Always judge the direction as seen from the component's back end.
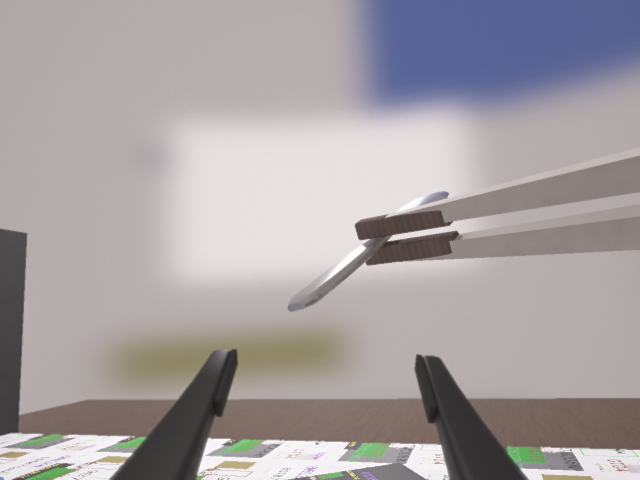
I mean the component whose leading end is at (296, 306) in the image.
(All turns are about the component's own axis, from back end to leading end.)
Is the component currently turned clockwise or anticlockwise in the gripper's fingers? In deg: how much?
clockwise, 9 deg
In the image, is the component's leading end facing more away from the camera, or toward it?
toward
